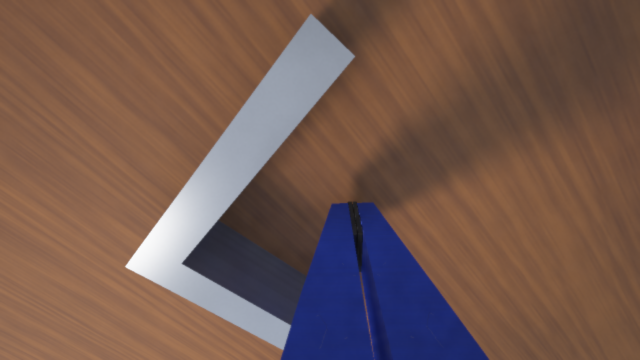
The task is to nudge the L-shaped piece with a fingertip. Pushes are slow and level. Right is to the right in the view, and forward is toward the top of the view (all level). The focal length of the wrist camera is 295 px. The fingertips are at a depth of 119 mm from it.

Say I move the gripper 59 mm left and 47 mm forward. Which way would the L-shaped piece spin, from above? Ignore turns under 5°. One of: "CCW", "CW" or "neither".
CCW

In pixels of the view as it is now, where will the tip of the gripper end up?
(181, 99)

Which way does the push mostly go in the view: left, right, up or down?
left

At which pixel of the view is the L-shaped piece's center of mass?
(251, 227)

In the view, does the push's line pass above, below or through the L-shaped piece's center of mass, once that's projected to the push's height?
Above it
